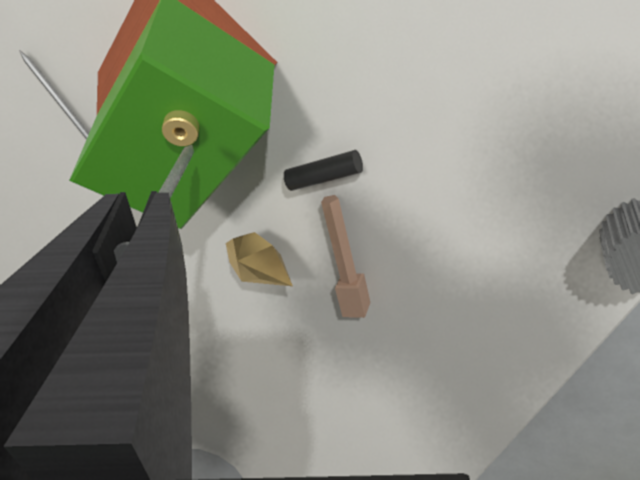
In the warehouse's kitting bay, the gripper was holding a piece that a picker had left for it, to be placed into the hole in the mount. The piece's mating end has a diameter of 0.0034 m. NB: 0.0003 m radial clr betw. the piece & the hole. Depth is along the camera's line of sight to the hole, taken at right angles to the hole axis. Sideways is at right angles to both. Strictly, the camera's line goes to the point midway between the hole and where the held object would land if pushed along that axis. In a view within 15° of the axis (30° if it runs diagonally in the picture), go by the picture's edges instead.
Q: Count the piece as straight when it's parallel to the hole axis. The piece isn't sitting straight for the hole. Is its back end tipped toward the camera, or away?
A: Toward

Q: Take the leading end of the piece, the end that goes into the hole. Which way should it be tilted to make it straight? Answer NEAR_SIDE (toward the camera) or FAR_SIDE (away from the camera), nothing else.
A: NEAR_SIDE

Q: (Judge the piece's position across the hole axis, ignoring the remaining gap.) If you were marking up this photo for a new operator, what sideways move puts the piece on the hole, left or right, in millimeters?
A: Left, 4.8 mm

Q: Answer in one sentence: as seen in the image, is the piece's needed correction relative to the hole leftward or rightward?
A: Its needed correction is leftward.

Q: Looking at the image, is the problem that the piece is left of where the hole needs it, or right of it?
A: It's right of it.

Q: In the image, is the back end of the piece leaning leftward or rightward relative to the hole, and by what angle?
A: Leftward, 7°
